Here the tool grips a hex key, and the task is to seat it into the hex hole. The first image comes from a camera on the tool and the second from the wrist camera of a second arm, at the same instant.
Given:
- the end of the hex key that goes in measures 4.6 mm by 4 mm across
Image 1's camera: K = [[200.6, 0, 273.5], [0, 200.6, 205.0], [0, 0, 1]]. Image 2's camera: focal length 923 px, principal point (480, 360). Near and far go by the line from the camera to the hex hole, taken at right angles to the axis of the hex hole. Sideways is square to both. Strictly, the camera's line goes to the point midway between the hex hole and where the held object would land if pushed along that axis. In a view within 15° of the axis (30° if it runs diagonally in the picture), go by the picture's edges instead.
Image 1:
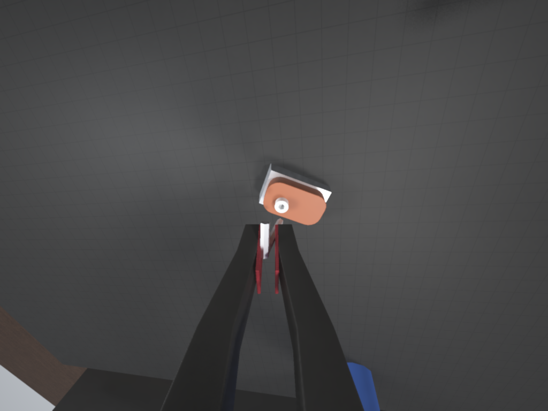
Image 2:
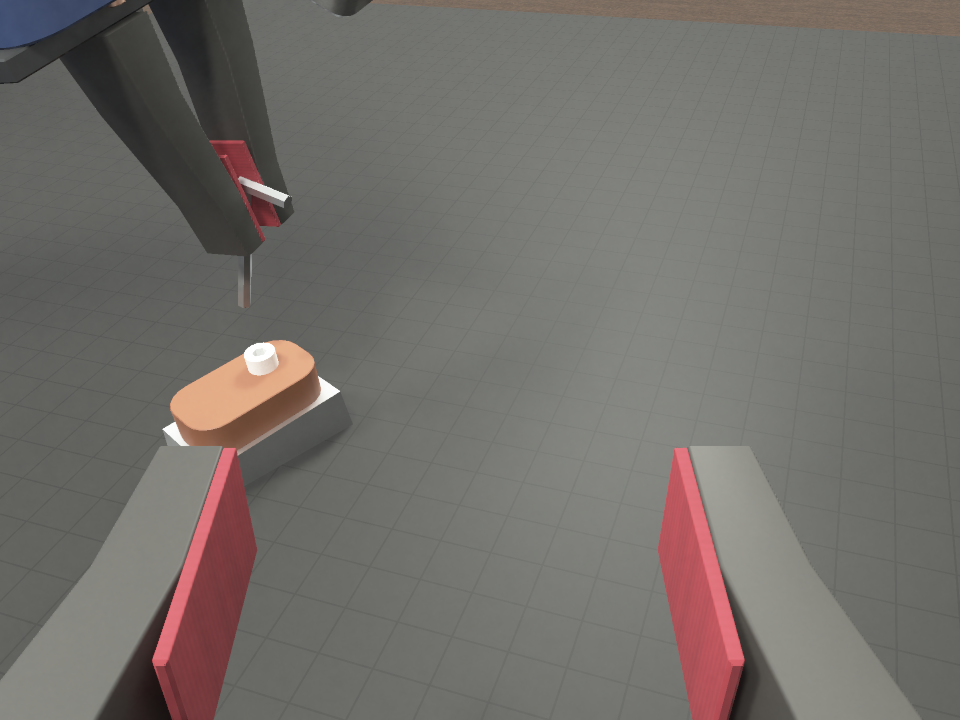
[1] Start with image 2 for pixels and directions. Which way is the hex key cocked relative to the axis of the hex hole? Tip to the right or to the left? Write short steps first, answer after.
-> Tip at (244, 304)
30 mm back along its center line: (245, 228)
If it were straight, that would be at (221, 228)
The difference has a component of 23.1 px to the right
At about 3.16 px/mm, that's 23.1 / 3.16 = 7.3 mm
Its tail end leans asin(7.3 / 30) = 14° that way, so its tip points to the left
Final answer: Left
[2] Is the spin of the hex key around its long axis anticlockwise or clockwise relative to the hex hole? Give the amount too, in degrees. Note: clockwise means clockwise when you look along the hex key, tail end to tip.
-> Hard to tell from this view: somewhere between 2° anticlockwise and 35° anticlockwise. I'd look again from closer, or from another side.
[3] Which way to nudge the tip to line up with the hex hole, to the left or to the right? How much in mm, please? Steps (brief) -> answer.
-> Tip at (244, 304), hex hole at (259, 351)
Gap along the axis ≈ 20.1 mm
Pushed straight in, it lands at (258, 351)
Its miss has a component of 0.4 px to the left
Scale that way ≈ 2.88 px/mm
Offset = 0.4 / 2.88 = 0.1 mm
Final answer: Right, 0.1 mm
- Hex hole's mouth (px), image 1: (281, 207)
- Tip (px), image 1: (280, 221)
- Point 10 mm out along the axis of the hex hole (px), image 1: (281, 213)
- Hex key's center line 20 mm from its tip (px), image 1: (274, 232)
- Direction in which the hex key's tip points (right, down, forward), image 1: [0.20, -0.27, 0.94]
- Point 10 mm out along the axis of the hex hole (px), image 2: (252, 328)
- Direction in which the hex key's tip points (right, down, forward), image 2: [-0.16, 0.79, 0.60]
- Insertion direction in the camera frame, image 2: [0.09, 0.78, 0.62]
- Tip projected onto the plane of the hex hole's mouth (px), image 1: (281, 207)
